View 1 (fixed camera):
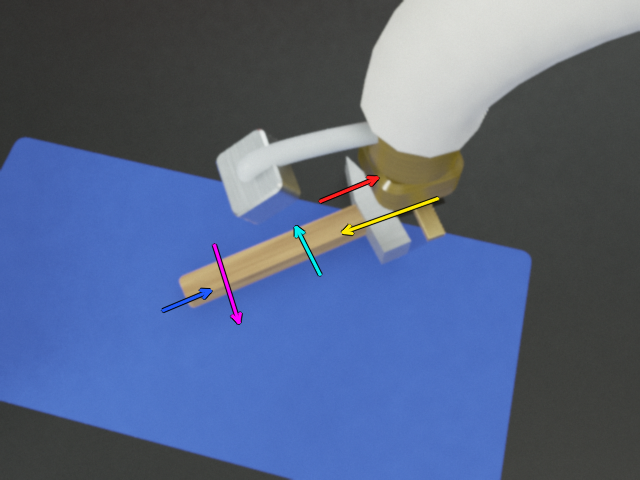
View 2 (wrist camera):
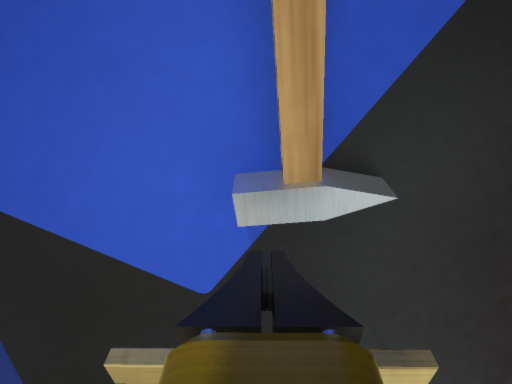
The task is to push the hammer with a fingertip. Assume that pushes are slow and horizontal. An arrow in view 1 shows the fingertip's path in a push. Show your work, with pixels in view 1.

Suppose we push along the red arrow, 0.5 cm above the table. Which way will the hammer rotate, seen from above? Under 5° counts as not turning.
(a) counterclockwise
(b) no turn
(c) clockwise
Center of mass: (365, 219)
Path: (320, 201) to (376, 178)
Looking along the push, its line passes 3.4 cm left of the center of mass.
Pushing on the left turns it clockwise.
Answer: c
